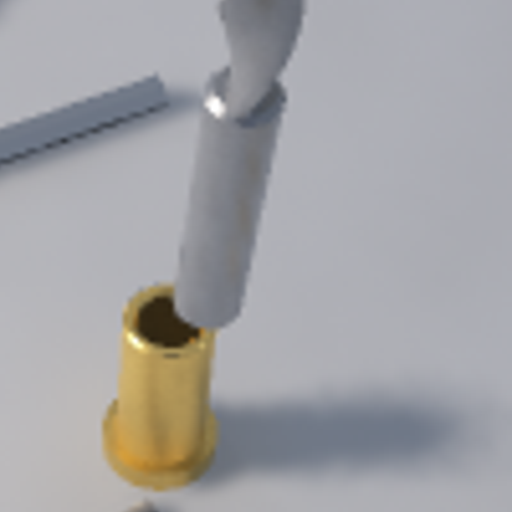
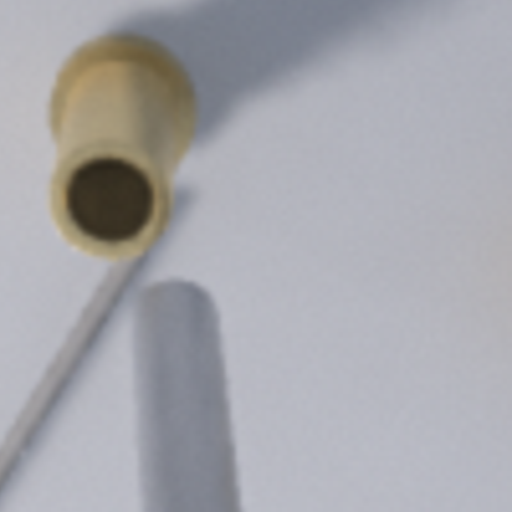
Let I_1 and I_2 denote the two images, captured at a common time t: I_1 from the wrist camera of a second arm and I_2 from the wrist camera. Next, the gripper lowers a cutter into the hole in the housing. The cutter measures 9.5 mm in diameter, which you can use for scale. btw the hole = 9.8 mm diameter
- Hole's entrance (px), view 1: (170, 318)
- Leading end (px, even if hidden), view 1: (207, 303)
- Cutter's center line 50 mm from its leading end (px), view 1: (251, 59)
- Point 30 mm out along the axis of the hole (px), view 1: (183, 170)
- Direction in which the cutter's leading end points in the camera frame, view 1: [-0.07, 0.47, 0.88]
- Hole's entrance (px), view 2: (110, 203)
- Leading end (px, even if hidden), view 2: (174, 314)
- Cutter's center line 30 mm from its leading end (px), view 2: (188, 482)
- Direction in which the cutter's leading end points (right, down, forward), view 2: [-0.08, -0.69, 0.72]
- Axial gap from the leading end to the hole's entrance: 14 mm
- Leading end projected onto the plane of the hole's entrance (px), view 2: (177, 259)
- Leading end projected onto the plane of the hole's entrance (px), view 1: (199, 368)

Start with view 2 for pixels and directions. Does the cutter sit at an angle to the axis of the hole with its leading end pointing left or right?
Left

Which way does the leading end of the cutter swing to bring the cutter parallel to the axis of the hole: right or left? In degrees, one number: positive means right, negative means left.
+5

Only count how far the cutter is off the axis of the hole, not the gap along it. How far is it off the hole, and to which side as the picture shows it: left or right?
8 mm to the right

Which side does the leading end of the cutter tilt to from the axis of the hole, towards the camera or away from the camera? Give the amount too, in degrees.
Towards, 6°

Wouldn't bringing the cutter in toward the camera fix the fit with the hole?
Yes

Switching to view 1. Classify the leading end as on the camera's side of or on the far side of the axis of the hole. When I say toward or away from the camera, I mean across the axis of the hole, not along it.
Camera's side

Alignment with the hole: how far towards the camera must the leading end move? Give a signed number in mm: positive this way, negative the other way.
-9
